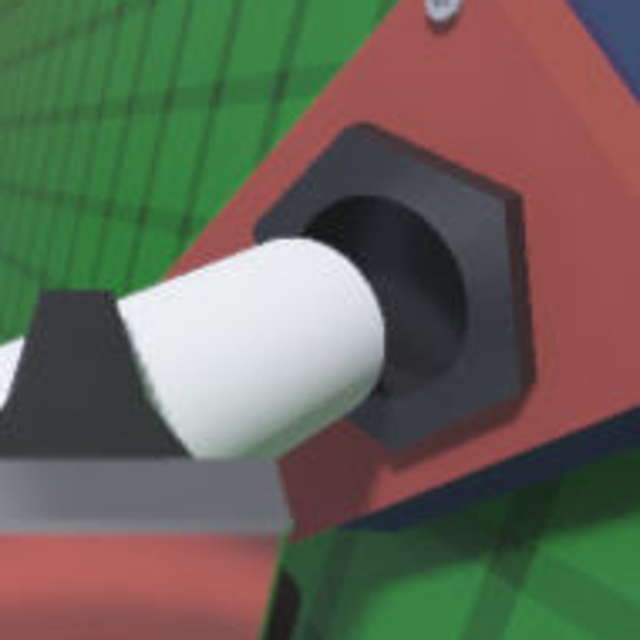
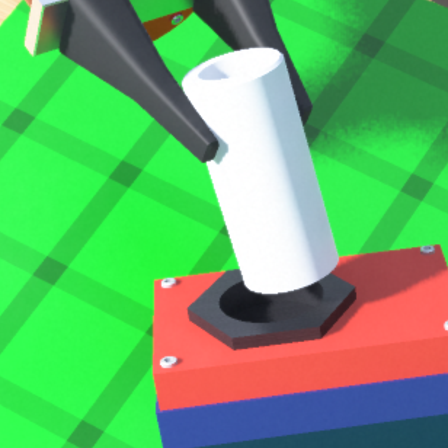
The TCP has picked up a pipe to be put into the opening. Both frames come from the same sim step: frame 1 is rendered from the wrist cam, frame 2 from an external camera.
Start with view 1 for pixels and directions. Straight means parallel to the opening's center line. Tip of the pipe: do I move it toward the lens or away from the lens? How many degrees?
Toward the lens, 9°
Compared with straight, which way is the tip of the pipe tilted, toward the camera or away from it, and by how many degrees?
Away from the camera, 9°
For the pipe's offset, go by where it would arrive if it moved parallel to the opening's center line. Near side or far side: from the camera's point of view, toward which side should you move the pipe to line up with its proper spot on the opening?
Near side
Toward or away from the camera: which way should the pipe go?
Toward the camera
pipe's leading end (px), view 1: (297, 332)
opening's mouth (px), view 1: (371, 300)
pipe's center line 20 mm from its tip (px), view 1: (229, 367)
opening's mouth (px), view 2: (271, 297)
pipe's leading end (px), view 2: (291, 269)
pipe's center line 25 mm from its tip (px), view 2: (272, 203)
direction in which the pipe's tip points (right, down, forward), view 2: [0.22, 0.80, 0.55]
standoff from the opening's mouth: 11 mm
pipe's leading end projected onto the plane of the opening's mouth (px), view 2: (295, 296)
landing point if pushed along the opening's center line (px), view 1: (336, 313)
